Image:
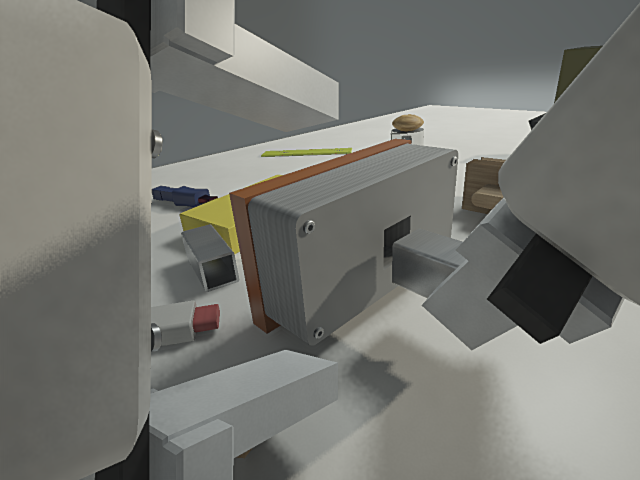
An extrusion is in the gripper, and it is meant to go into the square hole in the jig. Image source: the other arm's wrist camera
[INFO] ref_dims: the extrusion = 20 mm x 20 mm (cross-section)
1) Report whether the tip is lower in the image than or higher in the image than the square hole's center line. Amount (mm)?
Lower, 4.3 mm
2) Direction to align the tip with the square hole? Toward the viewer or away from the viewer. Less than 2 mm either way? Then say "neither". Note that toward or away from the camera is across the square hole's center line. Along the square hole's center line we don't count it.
Away
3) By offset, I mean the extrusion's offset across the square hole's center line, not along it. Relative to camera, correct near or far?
Far
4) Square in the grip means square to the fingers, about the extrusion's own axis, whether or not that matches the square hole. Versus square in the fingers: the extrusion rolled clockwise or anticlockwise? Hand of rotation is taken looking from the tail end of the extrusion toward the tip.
Clockwise
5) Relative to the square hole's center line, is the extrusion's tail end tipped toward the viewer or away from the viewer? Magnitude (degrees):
Toward, 1 degree
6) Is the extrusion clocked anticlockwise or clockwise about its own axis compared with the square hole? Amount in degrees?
0 degrees
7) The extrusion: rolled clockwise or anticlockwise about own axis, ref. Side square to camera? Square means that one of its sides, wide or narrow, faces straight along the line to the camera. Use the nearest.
Anticlockwise
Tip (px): (406, 255)
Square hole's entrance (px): (397, 242)
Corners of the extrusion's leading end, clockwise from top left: (392, 243), (420, 227), (418, 266), (391, 284)
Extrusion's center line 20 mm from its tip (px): (448, 271)
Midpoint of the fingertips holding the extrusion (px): (476, 288)
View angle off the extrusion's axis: 60 degrees
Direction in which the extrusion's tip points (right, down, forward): [-0.67, -0.28, 0.68]
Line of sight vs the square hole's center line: 59 degrees
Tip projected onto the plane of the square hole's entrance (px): (387, 248)
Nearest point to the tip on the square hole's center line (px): (416, 248)
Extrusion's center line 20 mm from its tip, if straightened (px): (448, 270)
